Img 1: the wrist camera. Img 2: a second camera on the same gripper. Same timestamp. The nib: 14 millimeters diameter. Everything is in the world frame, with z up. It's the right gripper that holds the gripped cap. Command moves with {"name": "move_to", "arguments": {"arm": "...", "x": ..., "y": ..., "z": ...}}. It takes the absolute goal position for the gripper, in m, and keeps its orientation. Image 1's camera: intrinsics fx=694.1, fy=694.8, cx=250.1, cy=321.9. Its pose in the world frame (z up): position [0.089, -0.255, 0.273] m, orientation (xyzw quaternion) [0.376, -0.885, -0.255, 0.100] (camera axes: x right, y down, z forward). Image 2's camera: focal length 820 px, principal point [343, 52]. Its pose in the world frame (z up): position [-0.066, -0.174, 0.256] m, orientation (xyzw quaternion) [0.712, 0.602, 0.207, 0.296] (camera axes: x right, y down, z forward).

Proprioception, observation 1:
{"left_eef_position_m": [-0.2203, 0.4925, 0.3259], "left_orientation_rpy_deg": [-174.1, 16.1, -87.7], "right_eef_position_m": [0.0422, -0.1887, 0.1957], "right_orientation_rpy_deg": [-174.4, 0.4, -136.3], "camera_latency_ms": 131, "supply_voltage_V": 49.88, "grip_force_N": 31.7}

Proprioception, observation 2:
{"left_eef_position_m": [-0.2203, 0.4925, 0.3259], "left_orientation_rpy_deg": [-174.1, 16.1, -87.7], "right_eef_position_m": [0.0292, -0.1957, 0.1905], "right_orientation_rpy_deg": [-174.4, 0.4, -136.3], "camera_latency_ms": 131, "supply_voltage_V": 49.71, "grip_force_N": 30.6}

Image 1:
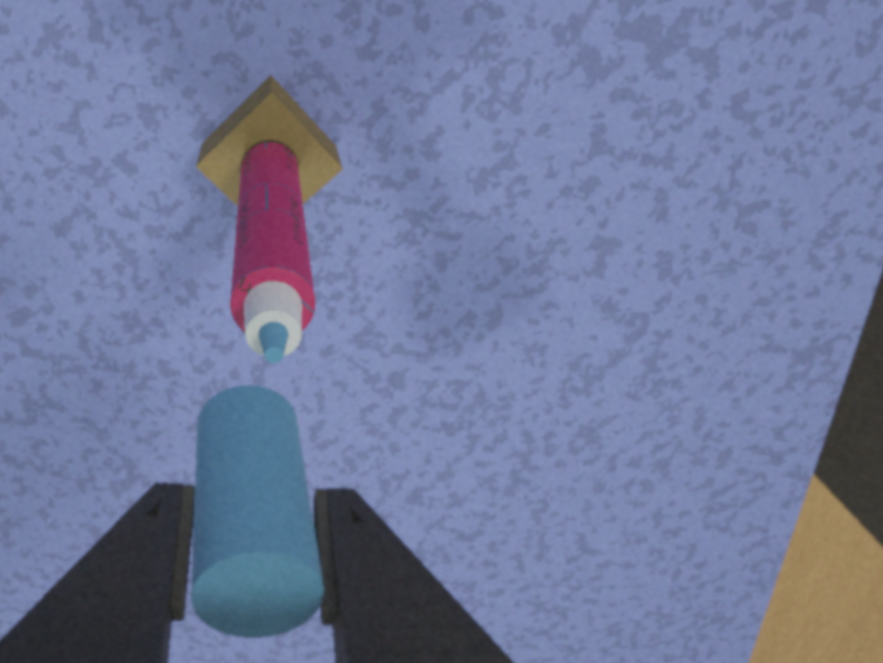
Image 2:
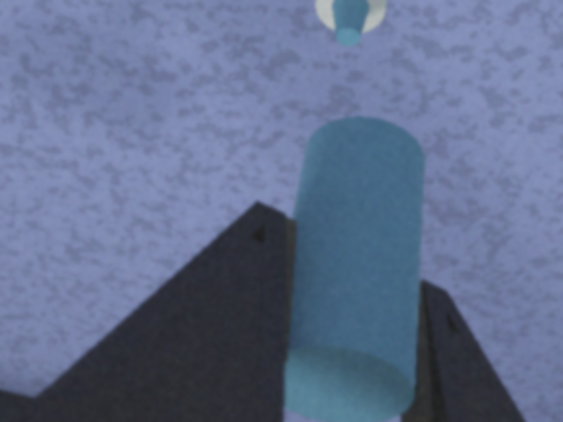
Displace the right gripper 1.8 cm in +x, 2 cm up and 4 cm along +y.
{"name": "move_to", "arguments": {"arm": "right", "x": 0.0472, "y": -0.1557, "z": 0.2105}}
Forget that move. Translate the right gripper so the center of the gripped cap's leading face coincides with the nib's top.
{"name": "move_to", "arguments": {"arm": "right", "x": 0.0248, "y": -0.1990, "z": 0.1664}}
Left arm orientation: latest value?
[-174.1, 16.1, -87.7]
